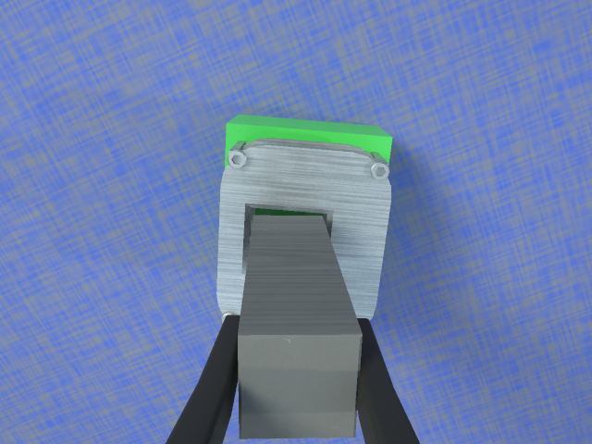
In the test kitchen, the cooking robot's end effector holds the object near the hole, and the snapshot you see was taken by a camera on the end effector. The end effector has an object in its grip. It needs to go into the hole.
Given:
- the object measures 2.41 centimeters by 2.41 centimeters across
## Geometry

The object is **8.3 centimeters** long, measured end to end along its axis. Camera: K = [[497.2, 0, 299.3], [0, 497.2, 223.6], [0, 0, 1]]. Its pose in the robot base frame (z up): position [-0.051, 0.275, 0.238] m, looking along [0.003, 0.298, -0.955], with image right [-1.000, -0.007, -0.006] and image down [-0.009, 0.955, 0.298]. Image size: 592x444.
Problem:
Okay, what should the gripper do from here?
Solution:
Tilt the object's tail end 3° left, pivoting on its tip. Twist it 3° clockwise, as seen from its tail end. Then push it straight in.

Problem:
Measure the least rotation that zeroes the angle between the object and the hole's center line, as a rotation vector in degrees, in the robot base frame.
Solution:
[0, 3, 0]

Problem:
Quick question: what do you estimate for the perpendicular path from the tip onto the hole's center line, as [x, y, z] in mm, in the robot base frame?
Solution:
[0.4, 1.0, 0.0]

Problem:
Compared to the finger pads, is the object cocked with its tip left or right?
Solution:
left
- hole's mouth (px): (286, 248)
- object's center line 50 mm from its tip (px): (292, 312)
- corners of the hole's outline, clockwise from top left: (250, 208), (327, 215), (320, 285), (246, 279)
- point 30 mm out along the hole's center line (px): (283, 282)
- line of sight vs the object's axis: 20°
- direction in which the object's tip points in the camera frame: [-0.05, -0.30, 0.95]
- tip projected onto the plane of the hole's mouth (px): (287, 245)
